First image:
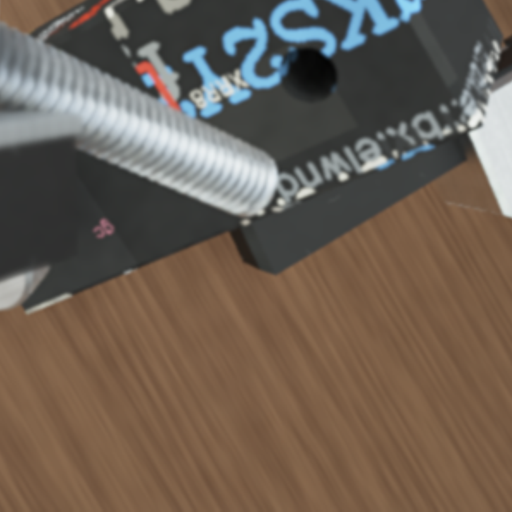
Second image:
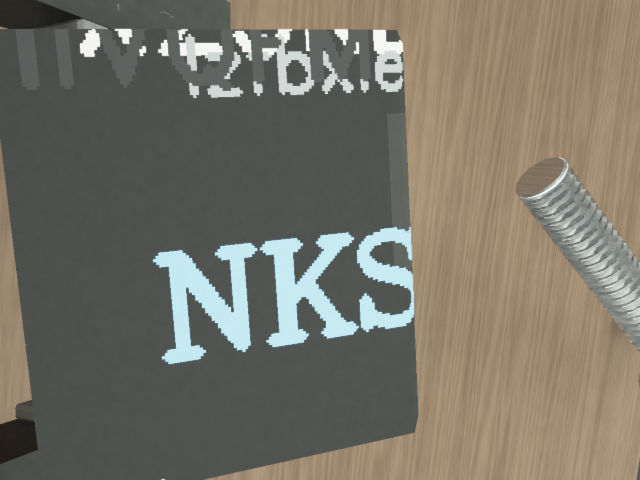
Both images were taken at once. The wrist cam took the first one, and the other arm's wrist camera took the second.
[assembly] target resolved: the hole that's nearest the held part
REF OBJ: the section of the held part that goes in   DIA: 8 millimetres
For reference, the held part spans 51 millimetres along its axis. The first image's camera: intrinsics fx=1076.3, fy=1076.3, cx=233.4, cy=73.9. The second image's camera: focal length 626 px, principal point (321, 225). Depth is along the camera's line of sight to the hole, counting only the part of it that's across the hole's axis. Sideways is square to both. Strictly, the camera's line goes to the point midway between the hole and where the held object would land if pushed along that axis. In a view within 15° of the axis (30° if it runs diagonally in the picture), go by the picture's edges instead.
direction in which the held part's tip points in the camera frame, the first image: [0.62, 0.35, 0.70]
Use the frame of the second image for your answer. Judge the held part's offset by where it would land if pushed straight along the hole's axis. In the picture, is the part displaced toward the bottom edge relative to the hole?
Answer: No
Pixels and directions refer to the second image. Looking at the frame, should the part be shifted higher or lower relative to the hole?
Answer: Lower
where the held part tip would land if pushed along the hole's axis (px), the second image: (346, 192)
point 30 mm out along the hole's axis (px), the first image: (244, 180)
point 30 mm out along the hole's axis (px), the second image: (553, 185)
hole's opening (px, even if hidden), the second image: (348, 204)
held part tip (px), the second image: (539, 175)
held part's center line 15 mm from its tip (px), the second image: (595, 250)
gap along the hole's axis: 28.2 mm
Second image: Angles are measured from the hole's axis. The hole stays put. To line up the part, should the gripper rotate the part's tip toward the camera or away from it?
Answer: Rotate the tip 9° away from the camera.
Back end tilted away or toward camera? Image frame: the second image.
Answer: away
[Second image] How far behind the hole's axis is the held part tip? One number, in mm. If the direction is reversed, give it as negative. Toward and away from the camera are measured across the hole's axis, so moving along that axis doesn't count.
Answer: 0.4
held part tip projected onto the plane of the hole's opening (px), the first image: (309, 85)
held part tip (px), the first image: (251, 184)
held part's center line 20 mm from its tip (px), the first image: (131, 129)
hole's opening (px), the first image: (307, 75)
